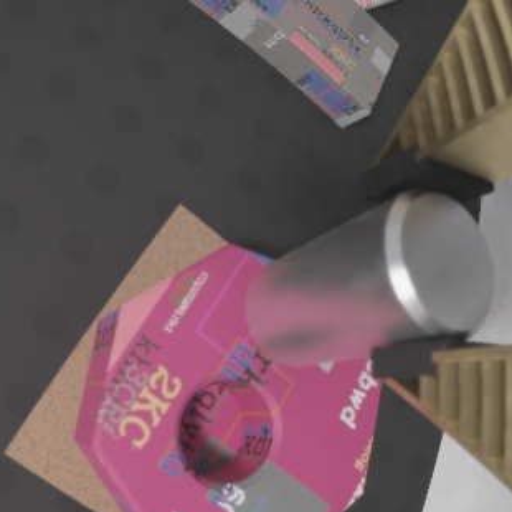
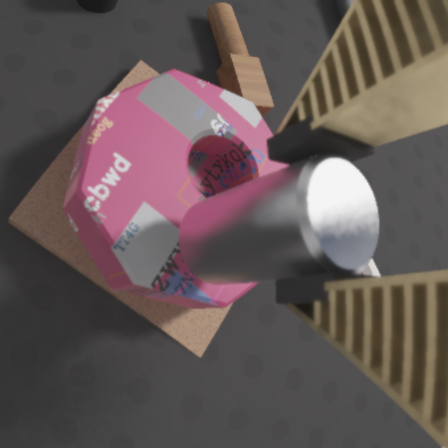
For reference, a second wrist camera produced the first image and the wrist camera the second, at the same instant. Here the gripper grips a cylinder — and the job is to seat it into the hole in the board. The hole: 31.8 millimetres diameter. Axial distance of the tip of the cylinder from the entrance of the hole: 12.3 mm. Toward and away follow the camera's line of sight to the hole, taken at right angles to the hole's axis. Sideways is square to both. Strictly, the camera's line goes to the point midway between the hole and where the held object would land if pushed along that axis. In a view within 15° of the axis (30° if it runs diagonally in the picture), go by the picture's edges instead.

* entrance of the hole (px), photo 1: (231, 432)
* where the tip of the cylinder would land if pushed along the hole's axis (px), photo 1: (269, 319)
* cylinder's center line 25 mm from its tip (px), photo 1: (340, 296)
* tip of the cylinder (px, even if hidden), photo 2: (214, 242)
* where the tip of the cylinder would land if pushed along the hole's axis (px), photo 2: (198, 247)
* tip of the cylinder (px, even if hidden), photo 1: (290, 313)

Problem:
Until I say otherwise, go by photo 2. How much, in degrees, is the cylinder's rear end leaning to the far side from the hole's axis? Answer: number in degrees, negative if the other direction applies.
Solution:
1.4
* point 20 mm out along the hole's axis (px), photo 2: (250, 152)
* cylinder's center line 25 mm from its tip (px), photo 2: (255, 232)
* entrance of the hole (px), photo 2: (223, 168)

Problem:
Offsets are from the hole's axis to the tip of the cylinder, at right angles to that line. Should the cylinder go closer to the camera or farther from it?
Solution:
Farther

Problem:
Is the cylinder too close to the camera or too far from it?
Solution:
Too close

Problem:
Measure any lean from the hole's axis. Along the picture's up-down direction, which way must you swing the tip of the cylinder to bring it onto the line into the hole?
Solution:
Downward

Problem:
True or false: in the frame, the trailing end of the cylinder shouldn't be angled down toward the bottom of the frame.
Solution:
True
